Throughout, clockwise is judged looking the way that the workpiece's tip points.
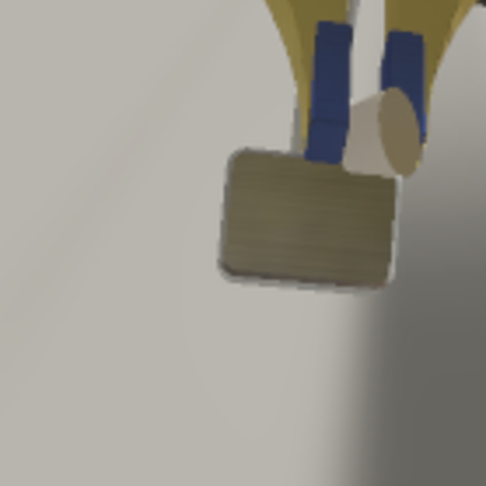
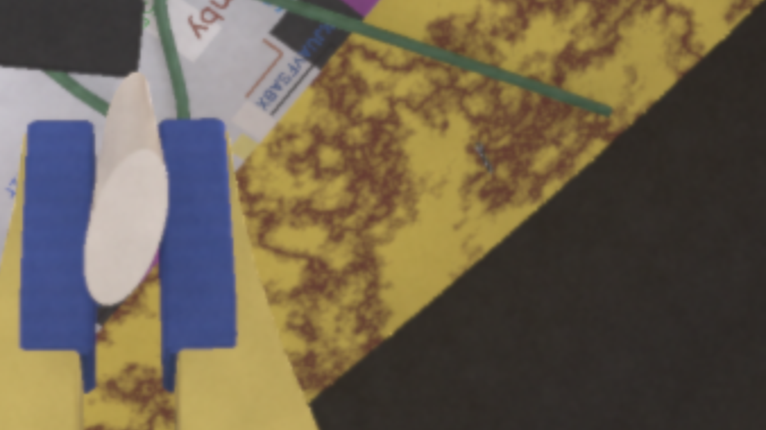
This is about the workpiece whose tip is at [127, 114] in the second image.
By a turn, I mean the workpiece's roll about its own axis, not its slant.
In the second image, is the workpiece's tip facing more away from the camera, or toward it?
Away
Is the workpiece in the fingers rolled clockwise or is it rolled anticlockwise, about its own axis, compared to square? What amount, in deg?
Clockwise, 17°
